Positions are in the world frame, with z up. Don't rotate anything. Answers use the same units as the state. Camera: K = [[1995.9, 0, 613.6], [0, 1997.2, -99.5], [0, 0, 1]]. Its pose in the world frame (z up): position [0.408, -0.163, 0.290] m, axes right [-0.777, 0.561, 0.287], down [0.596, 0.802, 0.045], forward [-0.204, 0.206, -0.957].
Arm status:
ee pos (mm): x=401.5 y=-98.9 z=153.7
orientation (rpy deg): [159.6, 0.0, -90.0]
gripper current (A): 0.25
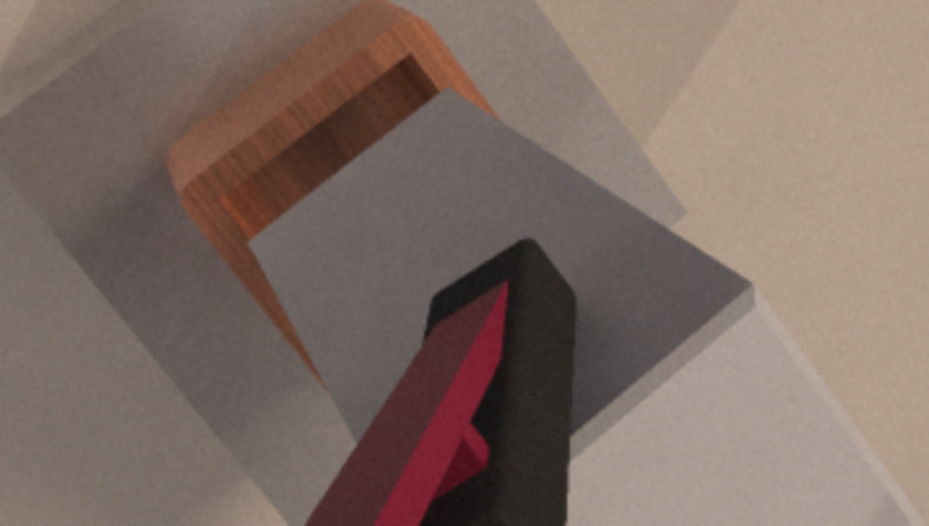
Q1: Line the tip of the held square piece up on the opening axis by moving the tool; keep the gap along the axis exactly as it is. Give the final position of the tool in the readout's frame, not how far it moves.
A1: x=401.3 y=-98.9 z=153.7

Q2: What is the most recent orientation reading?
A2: [159.6, 0.0, -90.0]

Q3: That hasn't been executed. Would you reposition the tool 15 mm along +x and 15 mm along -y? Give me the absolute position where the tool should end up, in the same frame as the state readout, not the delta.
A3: x=416.5 y=-113.9 z=153.7
